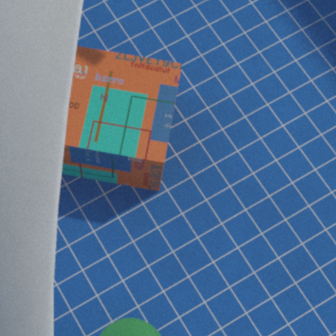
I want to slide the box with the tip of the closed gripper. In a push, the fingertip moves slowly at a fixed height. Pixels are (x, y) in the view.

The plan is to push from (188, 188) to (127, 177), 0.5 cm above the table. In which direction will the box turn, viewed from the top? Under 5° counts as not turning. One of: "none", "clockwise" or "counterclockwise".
clockwise
